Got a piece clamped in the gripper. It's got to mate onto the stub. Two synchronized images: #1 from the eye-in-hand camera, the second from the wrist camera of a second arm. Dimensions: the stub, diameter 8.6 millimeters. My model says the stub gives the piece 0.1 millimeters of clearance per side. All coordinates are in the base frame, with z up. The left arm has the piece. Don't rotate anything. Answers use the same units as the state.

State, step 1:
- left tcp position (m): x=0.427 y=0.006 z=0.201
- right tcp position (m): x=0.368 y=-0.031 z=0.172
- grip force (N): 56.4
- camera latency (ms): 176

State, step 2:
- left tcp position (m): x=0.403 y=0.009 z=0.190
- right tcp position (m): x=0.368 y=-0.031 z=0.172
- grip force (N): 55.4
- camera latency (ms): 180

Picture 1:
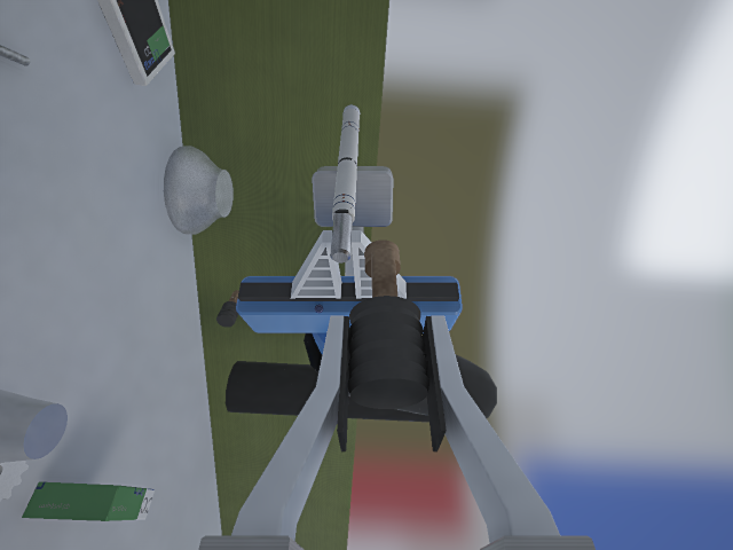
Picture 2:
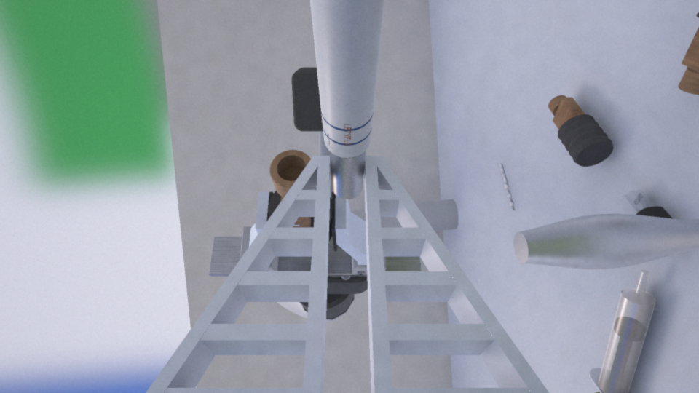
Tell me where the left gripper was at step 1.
x=0.427 y=0.006 z=0.201
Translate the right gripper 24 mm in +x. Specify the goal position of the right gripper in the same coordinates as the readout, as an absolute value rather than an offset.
x=0.392 y=-0.031 z=0.172
